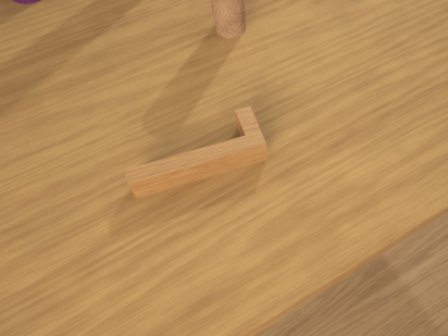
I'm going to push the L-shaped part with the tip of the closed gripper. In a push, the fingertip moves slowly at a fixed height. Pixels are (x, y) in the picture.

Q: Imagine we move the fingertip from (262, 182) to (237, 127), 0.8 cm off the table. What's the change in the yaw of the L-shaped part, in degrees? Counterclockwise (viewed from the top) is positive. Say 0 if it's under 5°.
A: 39
